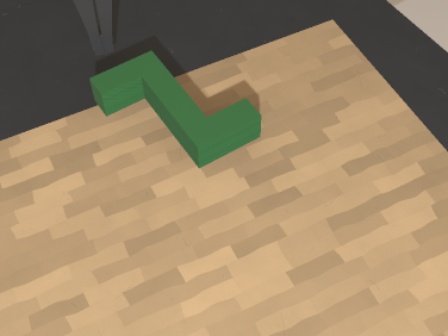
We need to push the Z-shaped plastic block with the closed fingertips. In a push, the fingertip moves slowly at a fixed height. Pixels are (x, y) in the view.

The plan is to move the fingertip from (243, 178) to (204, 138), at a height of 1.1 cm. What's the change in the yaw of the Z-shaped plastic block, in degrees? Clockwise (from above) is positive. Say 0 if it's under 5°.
0
